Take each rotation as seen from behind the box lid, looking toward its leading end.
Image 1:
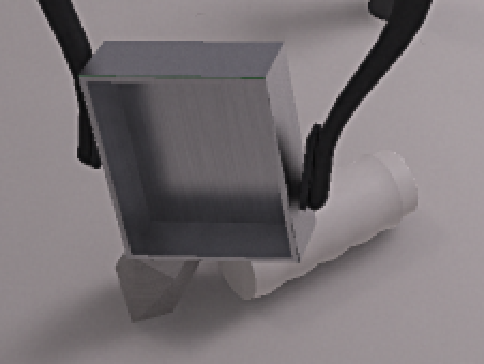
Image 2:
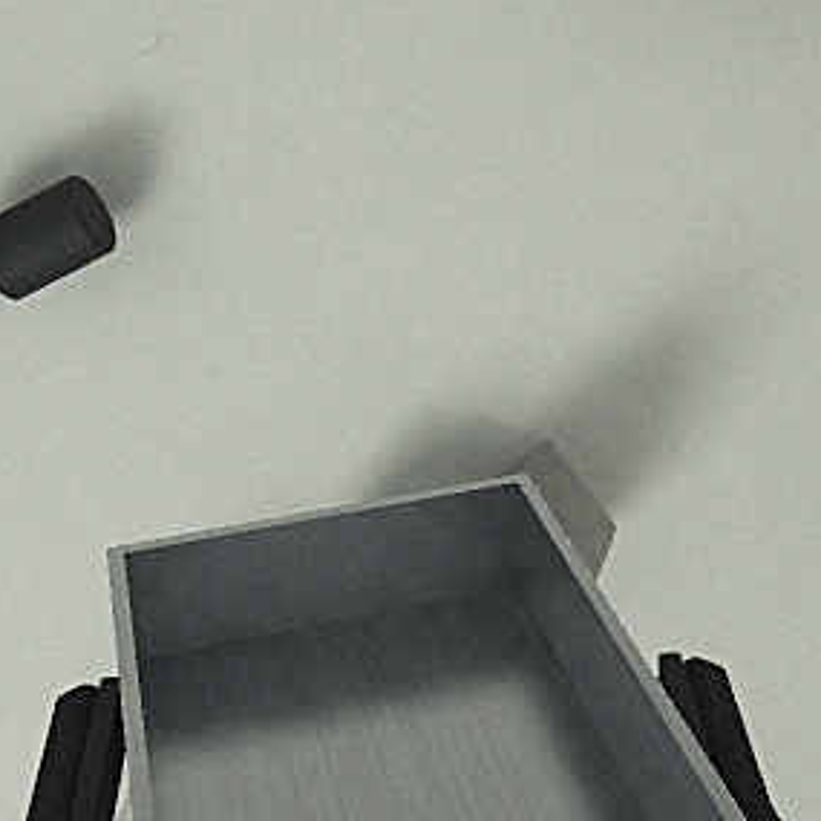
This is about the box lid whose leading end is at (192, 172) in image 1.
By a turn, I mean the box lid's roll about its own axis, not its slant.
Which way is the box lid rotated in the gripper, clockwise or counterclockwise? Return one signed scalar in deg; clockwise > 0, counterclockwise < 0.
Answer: 13
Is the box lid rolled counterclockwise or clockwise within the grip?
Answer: Clockwise
